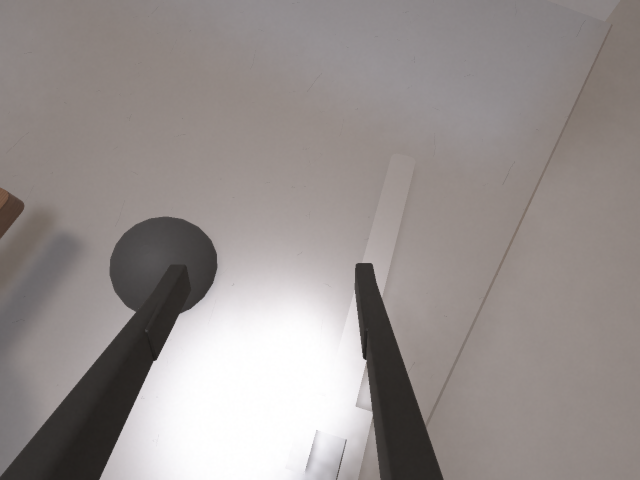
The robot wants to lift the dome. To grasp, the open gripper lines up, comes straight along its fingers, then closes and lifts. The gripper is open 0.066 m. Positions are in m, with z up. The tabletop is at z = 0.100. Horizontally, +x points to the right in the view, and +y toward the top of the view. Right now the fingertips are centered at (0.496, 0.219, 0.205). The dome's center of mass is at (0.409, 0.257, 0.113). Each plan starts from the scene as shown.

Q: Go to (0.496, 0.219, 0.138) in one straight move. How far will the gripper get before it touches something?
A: All the way

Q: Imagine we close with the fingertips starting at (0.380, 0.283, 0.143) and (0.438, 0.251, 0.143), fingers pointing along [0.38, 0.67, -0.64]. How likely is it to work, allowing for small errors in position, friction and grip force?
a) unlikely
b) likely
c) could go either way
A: a
